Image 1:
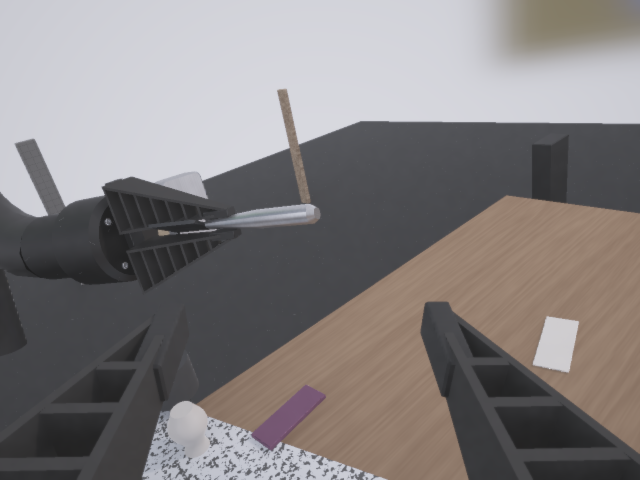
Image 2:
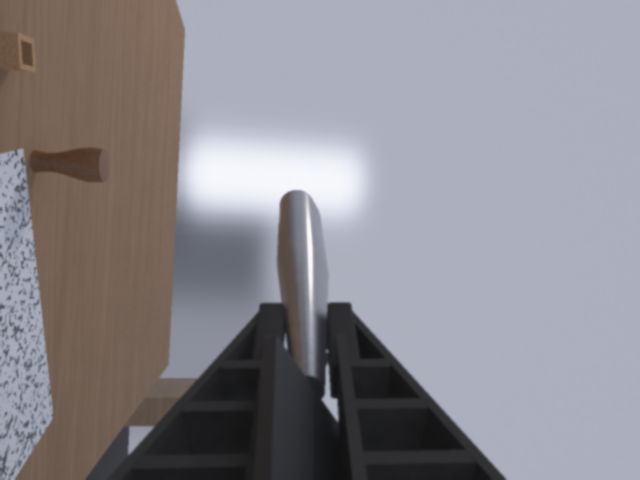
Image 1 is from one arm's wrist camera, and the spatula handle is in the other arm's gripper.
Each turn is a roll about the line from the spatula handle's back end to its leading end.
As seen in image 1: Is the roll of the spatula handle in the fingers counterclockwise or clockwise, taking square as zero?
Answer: clockwise
